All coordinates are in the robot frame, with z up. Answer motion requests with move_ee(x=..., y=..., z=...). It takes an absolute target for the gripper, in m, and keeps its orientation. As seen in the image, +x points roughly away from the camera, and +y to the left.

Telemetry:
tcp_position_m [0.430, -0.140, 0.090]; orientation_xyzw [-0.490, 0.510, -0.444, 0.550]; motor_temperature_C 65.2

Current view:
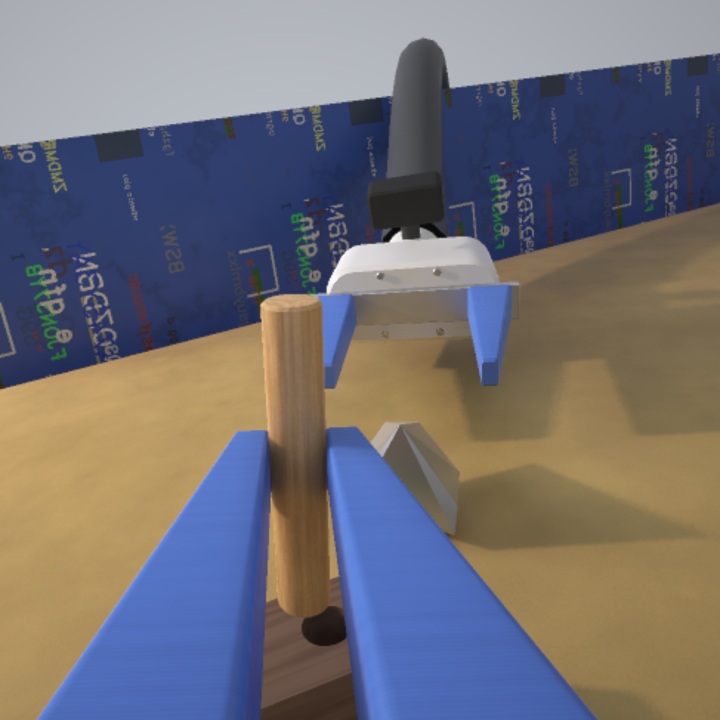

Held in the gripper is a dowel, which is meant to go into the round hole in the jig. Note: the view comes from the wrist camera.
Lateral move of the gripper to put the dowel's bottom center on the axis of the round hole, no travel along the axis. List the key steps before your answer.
Now at [0.430, -0.140, 0.090]
Move by [0.003, -0.004, 0.000]
x: 0.430 + 0.003 = 0.433
y: -0.140 - 0.004 = -0.144
z: 0.090 + 0.000 = 0.090
So: move_ee(x=0.433, y=-0.144, z=0.090)

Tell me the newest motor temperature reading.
65.2 C
